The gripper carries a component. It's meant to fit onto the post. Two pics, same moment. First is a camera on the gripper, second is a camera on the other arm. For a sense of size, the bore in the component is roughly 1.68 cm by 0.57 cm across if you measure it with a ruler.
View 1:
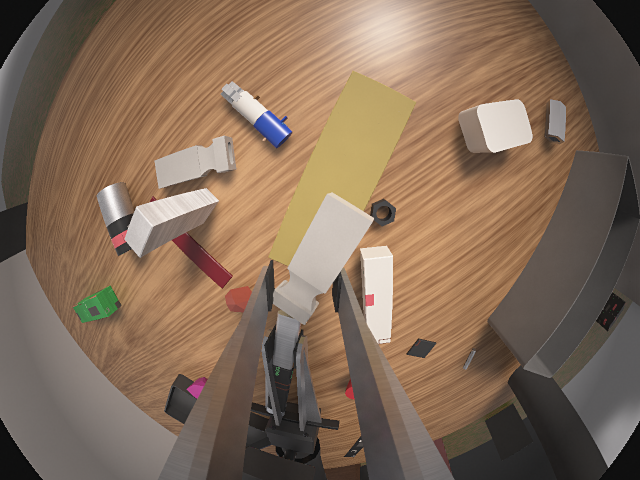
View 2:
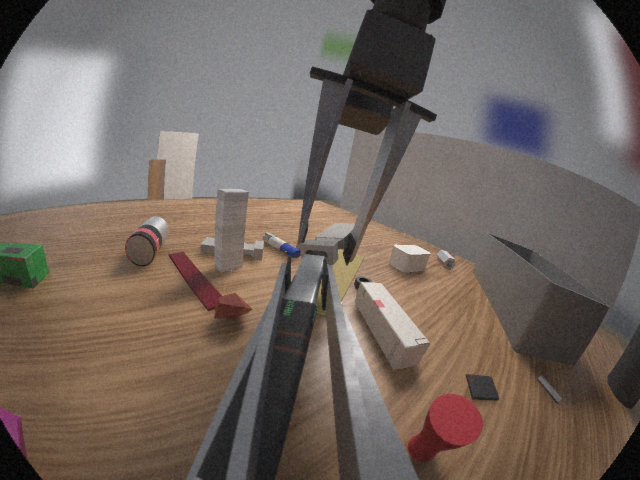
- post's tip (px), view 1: [289, 315]
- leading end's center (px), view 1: [291, 307]
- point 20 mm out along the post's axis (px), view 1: [294, 288]
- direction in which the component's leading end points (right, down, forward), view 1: [-0.46, 0.79, 0.40]
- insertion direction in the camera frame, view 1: [-0.19, 0.91, 0.37]
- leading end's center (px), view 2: [316, 254]
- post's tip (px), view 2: [314, 258]
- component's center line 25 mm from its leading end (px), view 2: [329, 242]
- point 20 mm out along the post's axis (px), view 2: [318, 247]
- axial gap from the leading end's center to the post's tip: 6 mm
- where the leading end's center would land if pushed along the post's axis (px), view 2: [314, 258]
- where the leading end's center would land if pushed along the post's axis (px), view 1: [289, 315]

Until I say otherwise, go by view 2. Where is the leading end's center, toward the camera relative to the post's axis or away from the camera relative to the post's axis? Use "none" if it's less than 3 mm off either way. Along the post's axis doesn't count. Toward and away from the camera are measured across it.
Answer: none

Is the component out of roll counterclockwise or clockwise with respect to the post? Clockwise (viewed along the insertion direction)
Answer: clockwise

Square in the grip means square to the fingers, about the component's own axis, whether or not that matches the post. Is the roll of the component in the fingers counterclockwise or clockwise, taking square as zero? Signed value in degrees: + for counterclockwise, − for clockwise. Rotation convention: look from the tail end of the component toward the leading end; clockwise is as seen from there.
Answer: -24

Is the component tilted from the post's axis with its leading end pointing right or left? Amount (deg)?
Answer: left, 16°

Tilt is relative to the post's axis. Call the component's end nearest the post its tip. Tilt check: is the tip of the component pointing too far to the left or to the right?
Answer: left

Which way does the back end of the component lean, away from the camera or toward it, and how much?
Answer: Toward the camera, 5 degrees.

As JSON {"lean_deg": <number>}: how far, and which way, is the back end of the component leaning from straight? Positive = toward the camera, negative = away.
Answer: {"lean_deg": 5}

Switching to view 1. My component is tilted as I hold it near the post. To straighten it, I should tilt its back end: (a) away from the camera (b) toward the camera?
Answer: a

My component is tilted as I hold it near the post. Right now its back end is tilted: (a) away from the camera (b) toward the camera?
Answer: b
